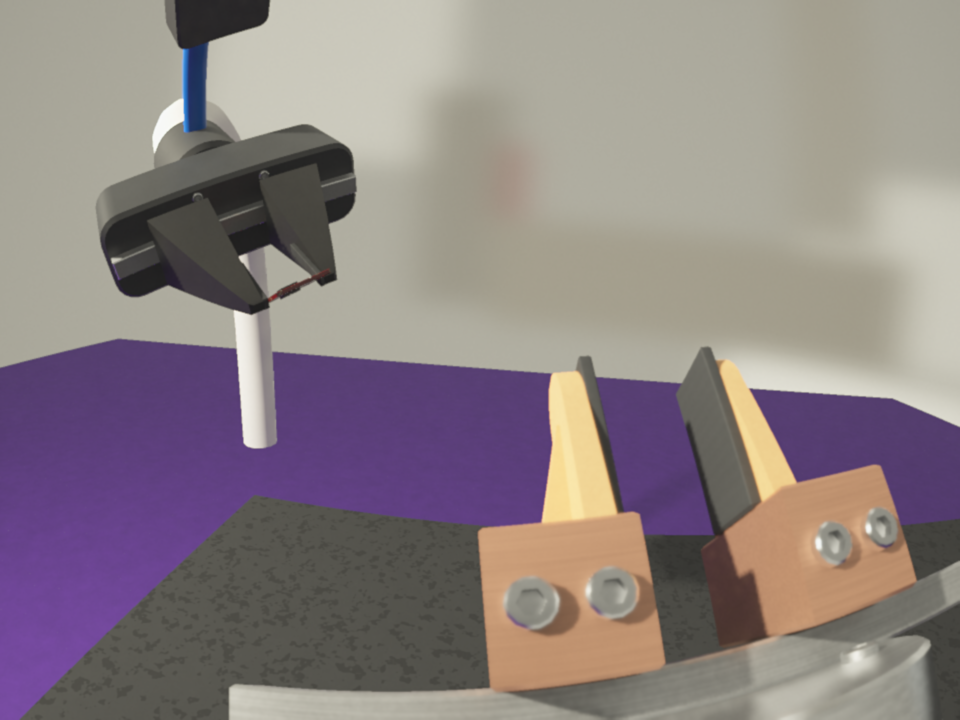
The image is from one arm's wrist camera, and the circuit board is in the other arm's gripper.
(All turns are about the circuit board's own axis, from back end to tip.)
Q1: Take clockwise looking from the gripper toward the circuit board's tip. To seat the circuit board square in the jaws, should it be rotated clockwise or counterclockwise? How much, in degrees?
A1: Counterclockwise, 3°
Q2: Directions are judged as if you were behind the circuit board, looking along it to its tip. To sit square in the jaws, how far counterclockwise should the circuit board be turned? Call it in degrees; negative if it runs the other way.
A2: 3
